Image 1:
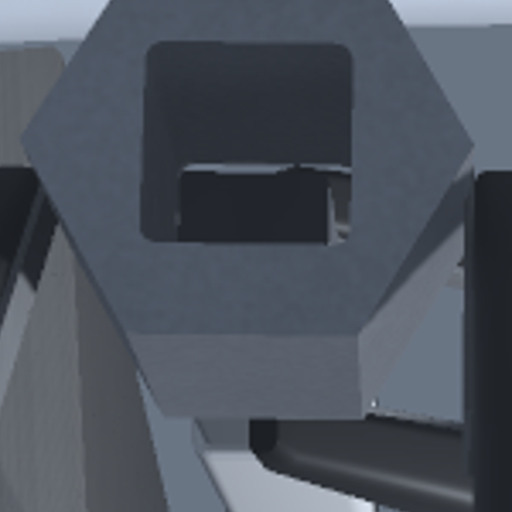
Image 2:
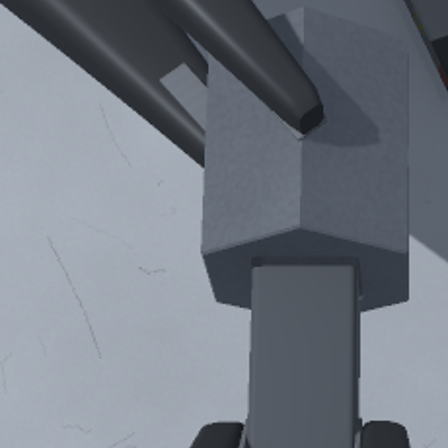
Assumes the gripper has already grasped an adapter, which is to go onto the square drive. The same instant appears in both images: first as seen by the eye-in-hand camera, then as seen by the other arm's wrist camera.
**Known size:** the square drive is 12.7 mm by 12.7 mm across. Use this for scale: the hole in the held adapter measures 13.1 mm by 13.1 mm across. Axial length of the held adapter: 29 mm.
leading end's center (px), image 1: [267, 252]
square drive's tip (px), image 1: [241, 255]
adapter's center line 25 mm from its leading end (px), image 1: [250, 160]
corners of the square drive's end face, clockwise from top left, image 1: [156, 170], [329, 172], [326, 342], [150, 340]
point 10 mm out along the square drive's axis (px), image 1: [230, 222]
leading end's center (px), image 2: [308, 279]
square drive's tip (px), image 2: [307, 288]
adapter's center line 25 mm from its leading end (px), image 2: [311, 100]
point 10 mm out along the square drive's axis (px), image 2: [309, 216]
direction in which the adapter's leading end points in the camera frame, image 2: [0.00, 0.95, -0.30]
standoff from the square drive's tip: 0.4 mm
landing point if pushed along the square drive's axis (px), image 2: [308, 281]
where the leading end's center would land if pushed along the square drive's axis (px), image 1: [268, 253]

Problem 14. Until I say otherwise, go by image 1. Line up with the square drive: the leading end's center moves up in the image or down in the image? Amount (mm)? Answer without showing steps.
down, 0.2 mm

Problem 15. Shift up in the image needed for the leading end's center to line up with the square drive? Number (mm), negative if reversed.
-0.2

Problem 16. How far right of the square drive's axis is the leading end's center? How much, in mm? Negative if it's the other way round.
2.0

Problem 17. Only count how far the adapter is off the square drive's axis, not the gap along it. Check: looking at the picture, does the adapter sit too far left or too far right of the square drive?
Too far right
